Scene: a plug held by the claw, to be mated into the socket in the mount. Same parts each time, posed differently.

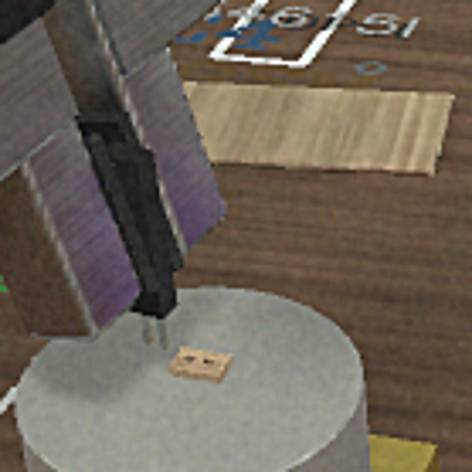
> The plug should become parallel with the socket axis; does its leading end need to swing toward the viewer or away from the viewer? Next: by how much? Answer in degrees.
Away, 1 degree

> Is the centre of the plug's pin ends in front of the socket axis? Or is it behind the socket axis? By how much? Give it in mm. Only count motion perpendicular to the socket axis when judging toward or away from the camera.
In front, 1.6 mm

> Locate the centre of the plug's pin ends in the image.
(157, 345)

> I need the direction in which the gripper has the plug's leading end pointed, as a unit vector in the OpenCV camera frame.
[0.02, 0.75, 0.66]

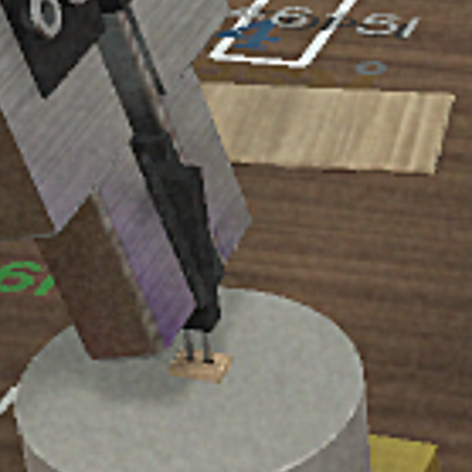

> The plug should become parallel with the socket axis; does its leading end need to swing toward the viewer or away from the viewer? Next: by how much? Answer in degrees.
0 degrees

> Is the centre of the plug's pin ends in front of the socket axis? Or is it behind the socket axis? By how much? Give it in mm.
0.0 mm

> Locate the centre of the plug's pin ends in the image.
(199, 358)

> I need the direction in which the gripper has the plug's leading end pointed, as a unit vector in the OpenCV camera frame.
[0.01, 0.75, 0.66]

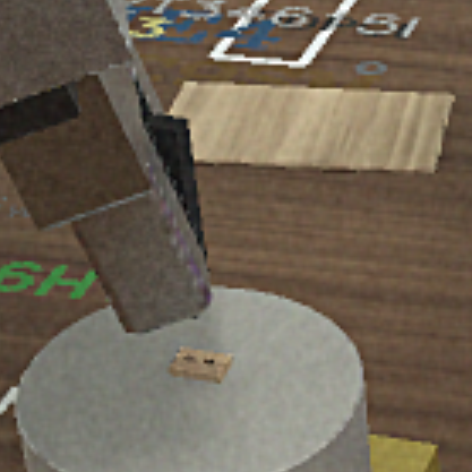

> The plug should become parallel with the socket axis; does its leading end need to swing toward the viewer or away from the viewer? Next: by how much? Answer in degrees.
0 degrees

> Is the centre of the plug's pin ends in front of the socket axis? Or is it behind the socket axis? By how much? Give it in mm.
Behind, 0.7 mm

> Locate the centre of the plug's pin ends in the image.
(186, 315)

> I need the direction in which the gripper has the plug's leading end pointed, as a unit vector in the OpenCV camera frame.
[0.01, 0.75, 0.66]

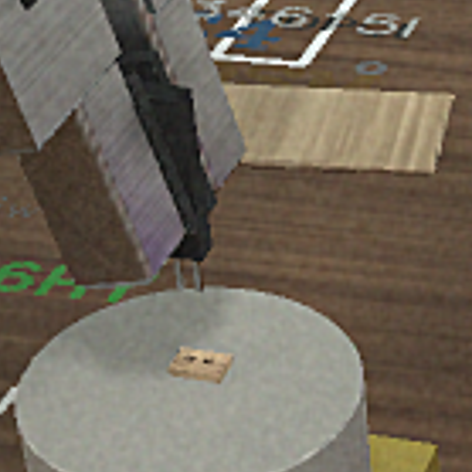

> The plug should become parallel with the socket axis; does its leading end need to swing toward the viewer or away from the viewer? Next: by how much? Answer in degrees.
0 degrees

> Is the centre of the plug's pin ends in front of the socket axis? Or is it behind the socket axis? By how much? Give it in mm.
In front, 0.1 mm

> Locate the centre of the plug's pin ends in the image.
(190, 289)

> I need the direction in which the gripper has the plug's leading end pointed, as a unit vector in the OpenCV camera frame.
[0.01, 0.75, 0.66]

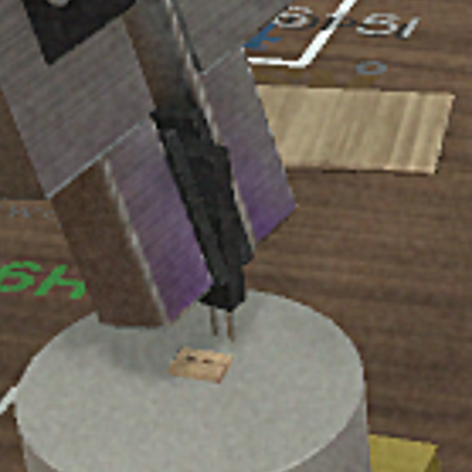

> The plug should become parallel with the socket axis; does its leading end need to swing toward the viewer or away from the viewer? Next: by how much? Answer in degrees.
0 degrees

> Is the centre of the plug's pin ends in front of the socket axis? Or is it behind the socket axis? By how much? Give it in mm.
Behind, 2.8 mm

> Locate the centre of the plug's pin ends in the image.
(224, 336)

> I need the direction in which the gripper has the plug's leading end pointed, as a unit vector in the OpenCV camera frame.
[0.01, 0.75, 0.66]

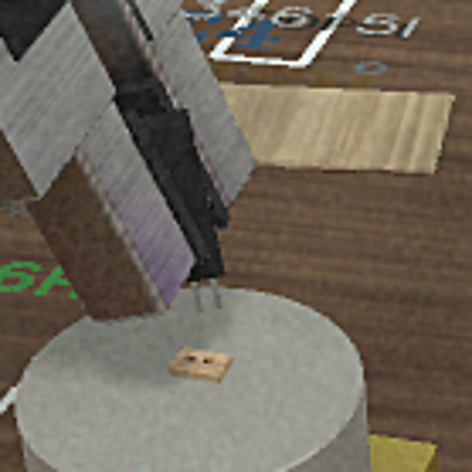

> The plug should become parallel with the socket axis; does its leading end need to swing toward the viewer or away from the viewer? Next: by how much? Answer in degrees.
Toward, 1 degree

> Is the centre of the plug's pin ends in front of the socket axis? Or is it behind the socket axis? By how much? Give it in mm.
Behind, 1.9 mm

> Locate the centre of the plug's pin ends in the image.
(209, 309)

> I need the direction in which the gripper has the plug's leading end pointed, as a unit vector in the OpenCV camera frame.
[0.09, 0.73, 0.68]
